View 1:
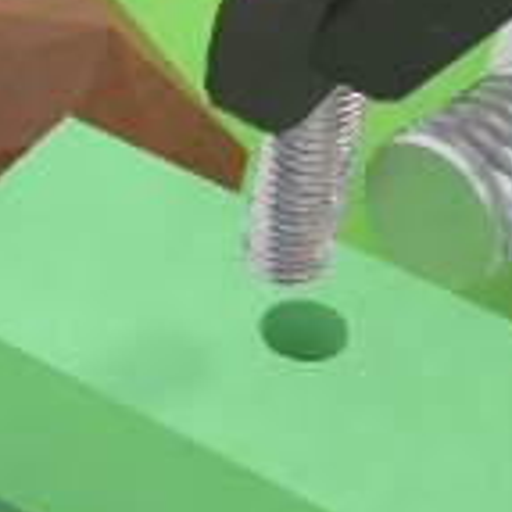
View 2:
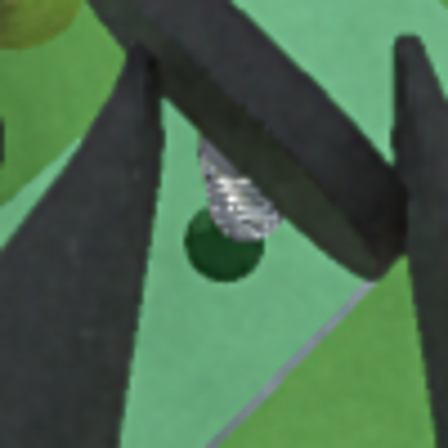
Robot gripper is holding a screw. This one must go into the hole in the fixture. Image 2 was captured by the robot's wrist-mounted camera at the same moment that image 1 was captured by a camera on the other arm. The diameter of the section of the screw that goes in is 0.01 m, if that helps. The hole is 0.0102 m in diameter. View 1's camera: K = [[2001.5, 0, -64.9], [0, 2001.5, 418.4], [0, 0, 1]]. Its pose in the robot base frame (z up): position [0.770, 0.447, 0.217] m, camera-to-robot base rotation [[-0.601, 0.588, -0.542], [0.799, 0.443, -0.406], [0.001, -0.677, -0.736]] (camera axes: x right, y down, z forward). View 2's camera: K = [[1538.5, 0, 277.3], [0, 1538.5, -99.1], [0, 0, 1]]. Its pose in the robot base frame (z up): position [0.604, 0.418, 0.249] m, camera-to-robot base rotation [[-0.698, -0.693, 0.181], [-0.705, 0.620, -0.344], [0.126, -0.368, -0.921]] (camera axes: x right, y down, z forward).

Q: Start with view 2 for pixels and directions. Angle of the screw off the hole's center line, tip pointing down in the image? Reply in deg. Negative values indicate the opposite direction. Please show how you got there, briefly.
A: Tip at (249, 201)
50 mm back along its center line: (240, 84)
If it were straight, that would be at (309, 96)
The difference has a component of 11.0 px up in the image
At about 10.77 px/mm, that's 11.0 / 10.77 = 1.0 mm
Its top leans asin(1.0 / 50) = 1° that way, so its tip points down in the image
Final answer: 1
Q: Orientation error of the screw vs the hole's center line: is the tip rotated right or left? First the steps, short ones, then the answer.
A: Tip at (249, 201)
50 mm back along its center line: (240, 84)
If it were straight, that would be at (309, 96)
The difference has a component of 69.2 px left
At about 10.97 px/mm, that's 69.2 / 10.97 = 6.3 mm
Its top leans asin(6.3 / 50) = 7° that way, so its tip points right
Final answer: Right
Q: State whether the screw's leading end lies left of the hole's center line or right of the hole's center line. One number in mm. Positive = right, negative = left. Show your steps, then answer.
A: Tip at (249, 201), hole at (224, 241)
Gap along the axis ≈ 10.4 mm
Pushed straight in, it lands at (240, 216)
Its miss has a component of 15.4 px right
Scale that way ≈ 7.89 px/mm
Offset = 15.4 / 7.89 = 2.0 mm
Final answer: 2.0
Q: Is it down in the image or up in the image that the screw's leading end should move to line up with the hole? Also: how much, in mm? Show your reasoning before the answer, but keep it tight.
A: Tip at (249, 201), hole at (224, 241)
Gap along the axis ≈ 10.4 mm
Pushed straight in, it lands at (240, 216)
Its miss has a component of 25.8 px up in the image
Scale that way ≈ 7.99 px/mm
Offset = 25.8 / 7.99 = 3.2 mm
Final answer: 3.2 mm down
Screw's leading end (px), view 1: (284, 255)
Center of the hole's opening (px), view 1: (304, 330)
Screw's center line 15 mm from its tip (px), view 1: (304, 163)
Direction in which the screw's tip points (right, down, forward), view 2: [0.00, 0.39, 0.92]
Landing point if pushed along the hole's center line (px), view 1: (272, 321)
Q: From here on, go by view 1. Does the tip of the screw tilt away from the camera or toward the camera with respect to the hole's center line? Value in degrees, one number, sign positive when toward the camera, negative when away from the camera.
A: -7
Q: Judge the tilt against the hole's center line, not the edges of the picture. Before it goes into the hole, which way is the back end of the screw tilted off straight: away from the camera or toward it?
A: The back end is tilted 7° toward the camera.
